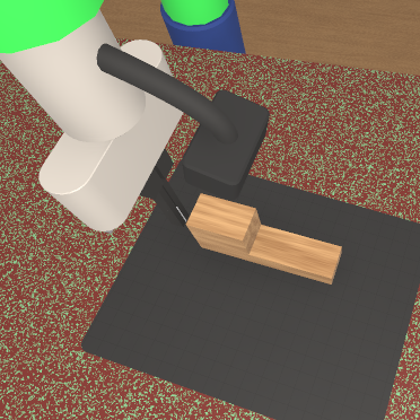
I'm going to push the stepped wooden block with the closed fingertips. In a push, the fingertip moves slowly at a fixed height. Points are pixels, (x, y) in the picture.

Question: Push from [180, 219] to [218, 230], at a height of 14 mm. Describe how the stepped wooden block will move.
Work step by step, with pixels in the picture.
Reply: In the picture, it goes mostly right.
The center of mass is at [251, 237].
The push's line passes through the center of mass.
Pushing right, through the center of mass, slides it with almost no turn.
Answer: It slides along with almost no turn.
